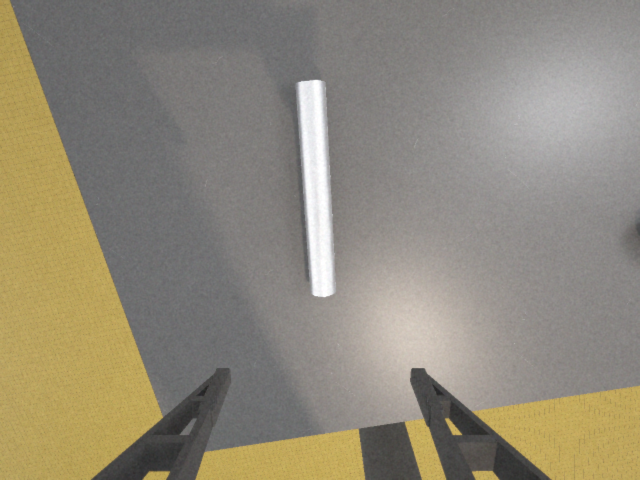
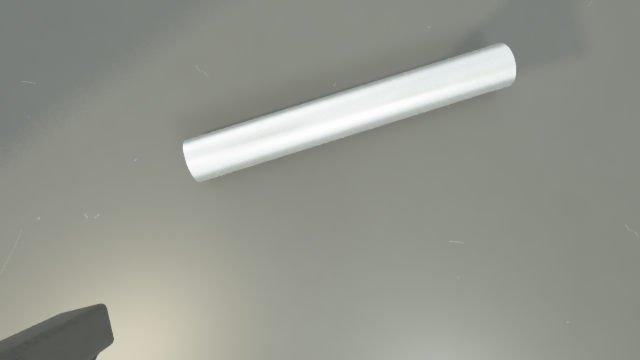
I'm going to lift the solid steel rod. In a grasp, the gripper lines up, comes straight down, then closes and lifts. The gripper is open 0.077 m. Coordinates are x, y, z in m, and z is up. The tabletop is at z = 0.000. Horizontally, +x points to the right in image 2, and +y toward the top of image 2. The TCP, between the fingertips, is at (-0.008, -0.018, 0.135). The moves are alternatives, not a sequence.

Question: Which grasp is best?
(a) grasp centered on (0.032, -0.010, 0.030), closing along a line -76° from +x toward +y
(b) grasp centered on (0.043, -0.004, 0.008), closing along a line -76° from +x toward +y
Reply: (b)

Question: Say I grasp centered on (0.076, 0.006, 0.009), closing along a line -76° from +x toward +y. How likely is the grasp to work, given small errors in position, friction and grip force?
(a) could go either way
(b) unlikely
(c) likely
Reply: c

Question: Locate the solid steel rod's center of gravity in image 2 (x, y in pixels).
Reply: (348, 112)

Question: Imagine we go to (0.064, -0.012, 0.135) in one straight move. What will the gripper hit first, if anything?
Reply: Nothing

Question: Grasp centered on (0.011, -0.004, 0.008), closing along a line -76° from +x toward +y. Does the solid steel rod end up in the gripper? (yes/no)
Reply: yes

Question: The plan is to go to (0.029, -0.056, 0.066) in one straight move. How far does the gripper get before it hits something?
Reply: All the way
